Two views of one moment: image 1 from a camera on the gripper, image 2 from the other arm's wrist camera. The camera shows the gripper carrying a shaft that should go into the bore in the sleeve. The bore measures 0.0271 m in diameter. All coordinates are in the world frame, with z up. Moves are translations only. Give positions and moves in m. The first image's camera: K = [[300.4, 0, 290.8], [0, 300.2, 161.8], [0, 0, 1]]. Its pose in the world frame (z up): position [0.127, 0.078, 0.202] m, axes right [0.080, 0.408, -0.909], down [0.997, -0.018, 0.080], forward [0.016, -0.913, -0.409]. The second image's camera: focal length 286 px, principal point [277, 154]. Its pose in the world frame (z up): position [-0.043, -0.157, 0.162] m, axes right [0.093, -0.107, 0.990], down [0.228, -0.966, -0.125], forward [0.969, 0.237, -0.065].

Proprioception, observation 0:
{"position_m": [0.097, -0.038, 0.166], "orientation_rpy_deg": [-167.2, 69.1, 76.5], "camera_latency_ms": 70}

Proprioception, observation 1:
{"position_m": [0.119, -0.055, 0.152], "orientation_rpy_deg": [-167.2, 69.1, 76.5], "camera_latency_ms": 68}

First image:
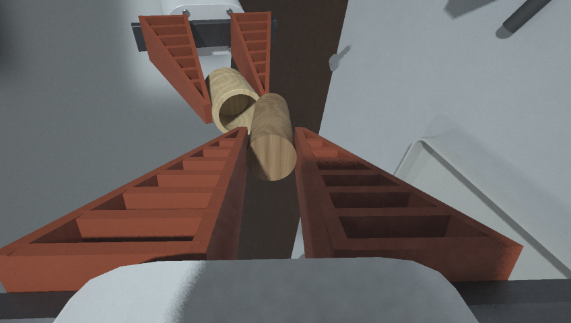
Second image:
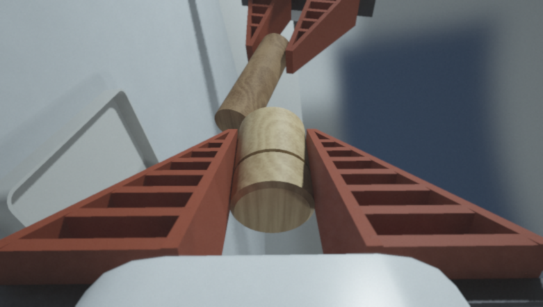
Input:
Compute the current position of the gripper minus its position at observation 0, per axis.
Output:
[0.022, -0.017, -0.014]

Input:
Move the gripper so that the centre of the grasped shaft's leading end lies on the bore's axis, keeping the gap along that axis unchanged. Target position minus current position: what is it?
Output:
[0.004, -0.003, 0.019]
